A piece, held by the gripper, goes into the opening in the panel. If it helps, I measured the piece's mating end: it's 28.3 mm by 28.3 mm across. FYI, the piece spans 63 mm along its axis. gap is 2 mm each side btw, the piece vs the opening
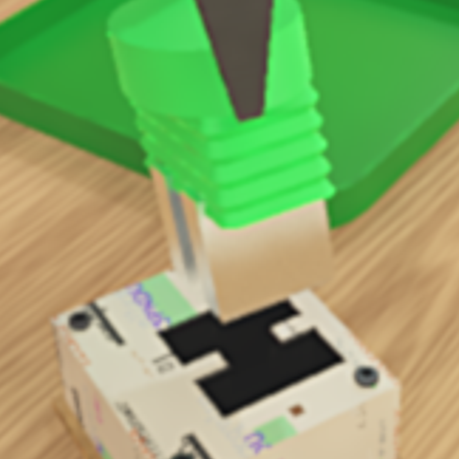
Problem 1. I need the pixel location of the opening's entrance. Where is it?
[249, 346]

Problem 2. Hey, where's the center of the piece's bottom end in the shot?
[254, 278]

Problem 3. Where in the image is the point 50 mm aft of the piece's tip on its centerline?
[212, 72]

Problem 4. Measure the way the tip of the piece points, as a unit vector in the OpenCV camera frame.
[0.19, 0.90, 0.38]

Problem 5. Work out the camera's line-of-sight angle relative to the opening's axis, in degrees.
46°

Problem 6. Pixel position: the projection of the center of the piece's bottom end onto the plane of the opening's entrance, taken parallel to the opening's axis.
[257, 342]

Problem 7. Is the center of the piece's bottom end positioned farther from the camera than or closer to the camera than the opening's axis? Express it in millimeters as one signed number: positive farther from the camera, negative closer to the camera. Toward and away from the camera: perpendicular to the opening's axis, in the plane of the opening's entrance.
1.1

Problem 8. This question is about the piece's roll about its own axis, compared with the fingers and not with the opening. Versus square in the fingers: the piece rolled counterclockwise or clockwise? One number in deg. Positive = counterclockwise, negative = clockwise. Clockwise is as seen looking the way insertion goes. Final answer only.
14

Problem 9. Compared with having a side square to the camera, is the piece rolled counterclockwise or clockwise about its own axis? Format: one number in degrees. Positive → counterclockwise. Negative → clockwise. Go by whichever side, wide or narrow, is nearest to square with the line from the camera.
19

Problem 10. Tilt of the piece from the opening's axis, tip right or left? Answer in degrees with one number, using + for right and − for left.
8

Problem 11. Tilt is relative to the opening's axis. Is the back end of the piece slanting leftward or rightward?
It slants leftward.

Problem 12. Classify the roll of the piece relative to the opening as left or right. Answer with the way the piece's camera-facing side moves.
Left

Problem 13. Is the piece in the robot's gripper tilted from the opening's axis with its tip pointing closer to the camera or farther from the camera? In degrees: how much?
Closer, 14°
